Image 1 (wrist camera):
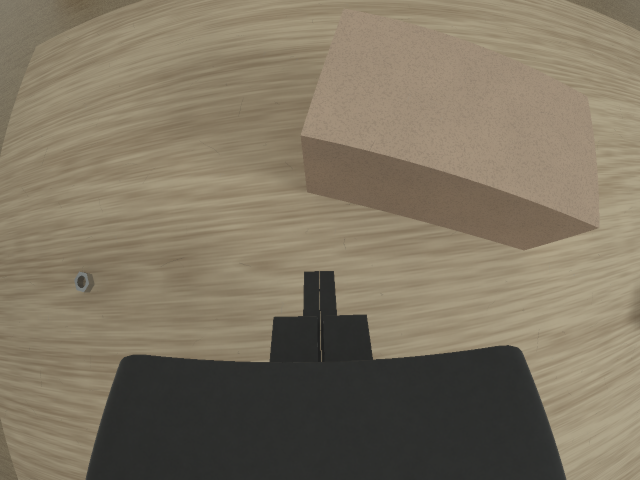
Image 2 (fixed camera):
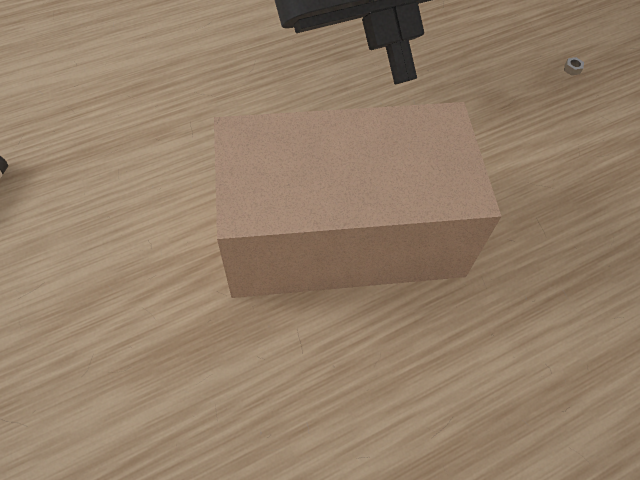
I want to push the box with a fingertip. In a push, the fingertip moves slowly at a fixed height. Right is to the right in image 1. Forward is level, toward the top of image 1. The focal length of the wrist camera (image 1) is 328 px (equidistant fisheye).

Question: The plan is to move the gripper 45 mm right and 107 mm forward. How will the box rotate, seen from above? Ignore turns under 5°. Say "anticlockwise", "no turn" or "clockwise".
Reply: clockwise
